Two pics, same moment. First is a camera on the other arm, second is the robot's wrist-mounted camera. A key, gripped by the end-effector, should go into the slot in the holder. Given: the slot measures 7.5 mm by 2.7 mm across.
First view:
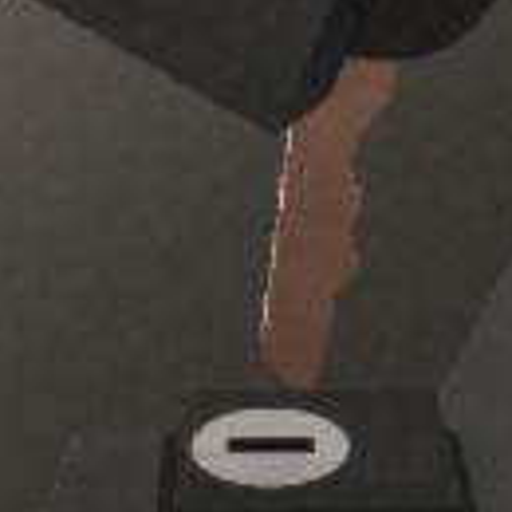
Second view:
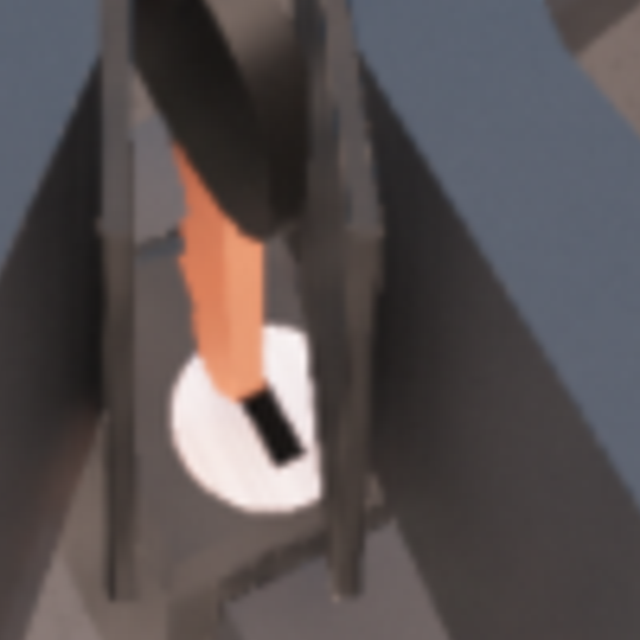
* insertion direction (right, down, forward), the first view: [0.00, 0.89, 0.46]
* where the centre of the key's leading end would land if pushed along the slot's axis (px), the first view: (299, 433)
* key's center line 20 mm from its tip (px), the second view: (216, 219)
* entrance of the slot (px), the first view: (270, 445)

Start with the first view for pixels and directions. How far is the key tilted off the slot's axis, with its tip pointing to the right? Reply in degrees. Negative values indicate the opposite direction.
-7.3

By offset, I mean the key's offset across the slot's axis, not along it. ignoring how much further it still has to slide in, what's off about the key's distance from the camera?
it's too far

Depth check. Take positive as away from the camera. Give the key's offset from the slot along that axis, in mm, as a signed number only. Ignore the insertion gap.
+2.3
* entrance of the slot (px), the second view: (267, 416)
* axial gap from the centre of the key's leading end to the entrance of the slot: 5.1 mm
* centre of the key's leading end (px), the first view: (299, 380)
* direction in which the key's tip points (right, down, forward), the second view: [0.06, 0.66, 0.75]

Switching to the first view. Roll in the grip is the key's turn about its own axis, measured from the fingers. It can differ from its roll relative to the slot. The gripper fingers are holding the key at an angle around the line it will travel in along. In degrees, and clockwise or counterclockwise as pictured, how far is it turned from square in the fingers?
26.4 degrees, counterclockwise

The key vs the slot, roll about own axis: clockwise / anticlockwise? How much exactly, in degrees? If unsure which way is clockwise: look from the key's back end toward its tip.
1.0° anticlockwise

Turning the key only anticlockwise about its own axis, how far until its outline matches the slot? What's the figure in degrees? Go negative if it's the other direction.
-1.0
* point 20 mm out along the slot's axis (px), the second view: (281, 304)
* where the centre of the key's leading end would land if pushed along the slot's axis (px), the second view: (222, 398)
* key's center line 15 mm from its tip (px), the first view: (324, 214)
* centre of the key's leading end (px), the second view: (224, 372)
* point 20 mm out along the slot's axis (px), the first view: (269, 224)

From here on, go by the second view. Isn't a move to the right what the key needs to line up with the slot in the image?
Yes

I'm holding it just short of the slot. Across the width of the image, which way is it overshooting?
To the left.
